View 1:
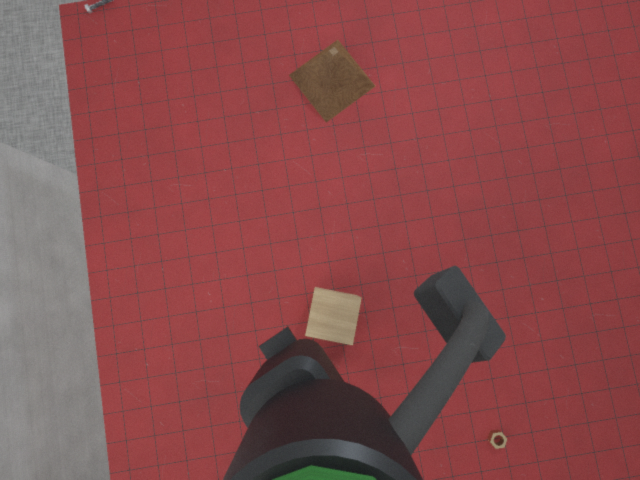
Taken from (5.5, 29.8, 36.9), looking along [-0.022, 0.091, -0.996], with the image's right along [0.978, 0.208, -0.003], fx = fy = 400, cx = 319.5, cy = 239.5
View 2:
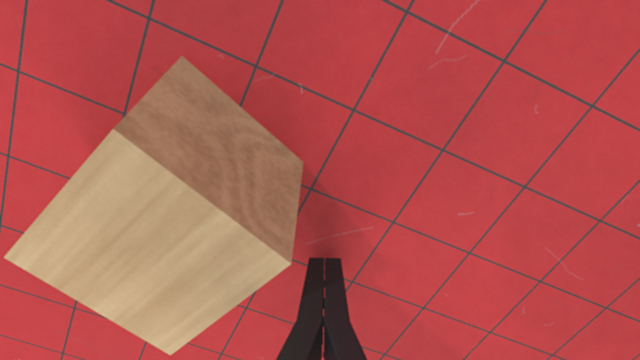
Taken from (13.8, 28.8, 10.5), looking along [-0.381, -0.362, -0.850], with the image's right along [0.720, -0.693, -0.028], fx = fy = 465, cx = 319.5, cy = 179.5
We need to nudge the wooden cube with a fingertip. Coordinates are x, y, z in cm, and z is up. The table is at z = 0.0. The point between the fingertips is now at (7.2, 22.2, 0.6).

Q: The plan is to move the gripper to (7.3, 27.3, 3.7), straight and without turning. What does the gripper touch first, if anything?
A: The wooden cube
